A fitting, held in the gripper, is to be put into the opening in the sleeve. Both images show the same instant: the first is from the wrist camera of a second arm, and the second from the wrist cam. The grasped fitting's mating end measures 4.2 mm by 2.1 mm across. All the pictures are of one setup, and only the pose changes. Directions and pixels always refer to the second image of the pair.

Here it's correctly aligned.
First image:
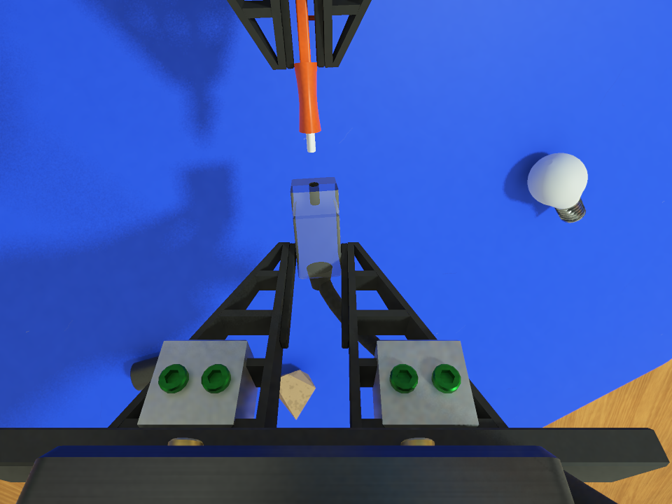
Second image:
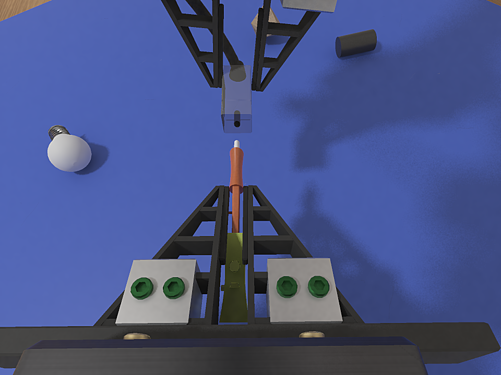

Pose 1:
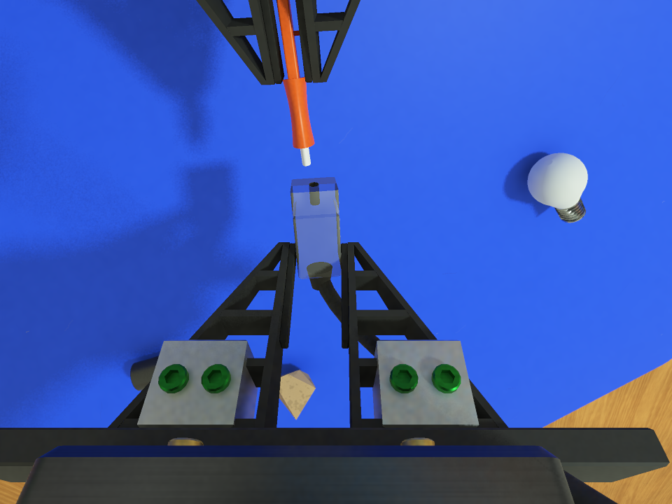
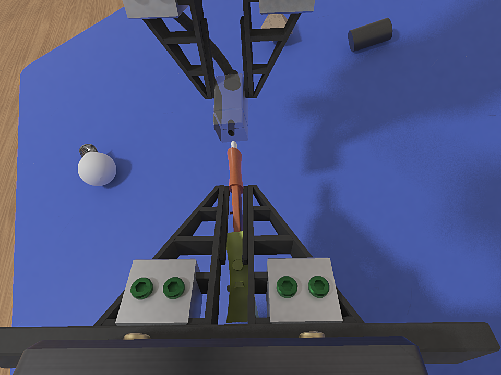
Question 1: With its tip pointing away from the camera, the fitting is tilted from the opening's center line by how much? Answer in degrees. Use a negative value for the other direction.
2
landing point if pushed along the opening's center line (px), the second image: (234, 131)

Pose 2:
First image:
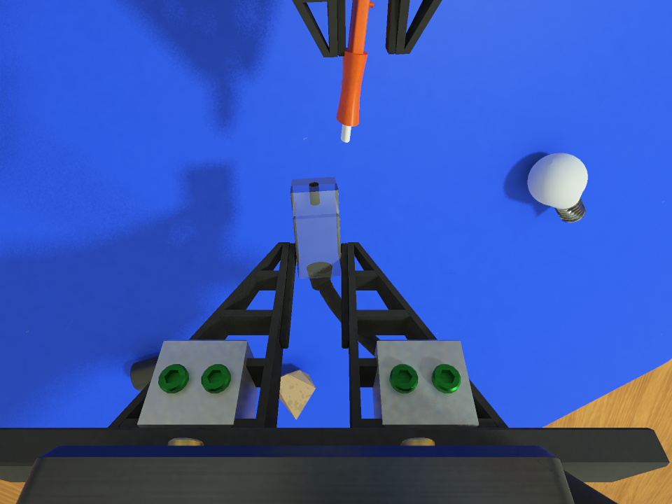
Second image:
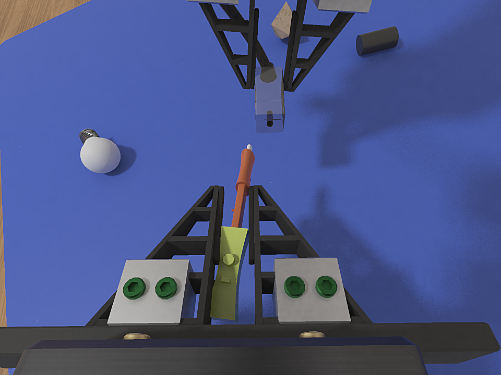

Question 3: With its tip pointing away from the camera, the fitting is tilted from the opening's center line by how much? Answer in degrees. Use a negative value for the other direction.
10
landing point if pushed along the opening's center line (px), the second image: (249, 124)

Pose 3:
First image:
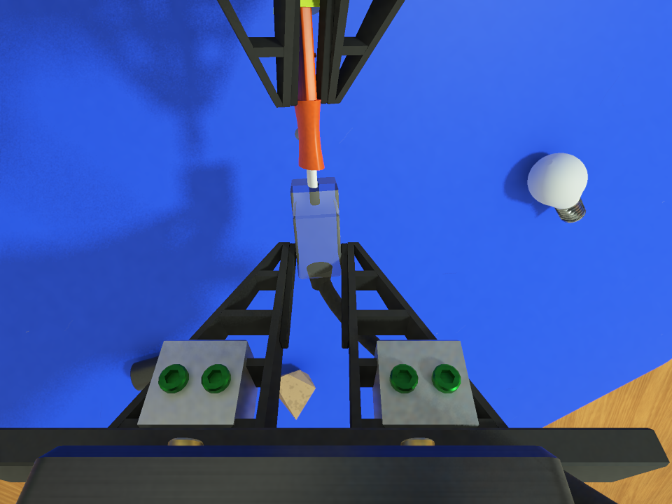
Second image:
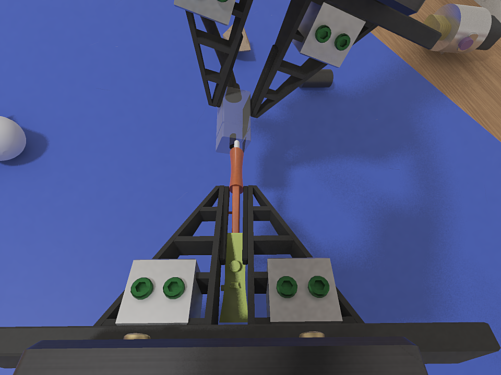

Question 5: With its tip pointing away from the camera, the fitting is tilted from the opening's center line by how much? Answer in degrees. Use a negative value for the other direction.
0
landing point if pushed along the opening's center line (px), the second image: (236, 140)
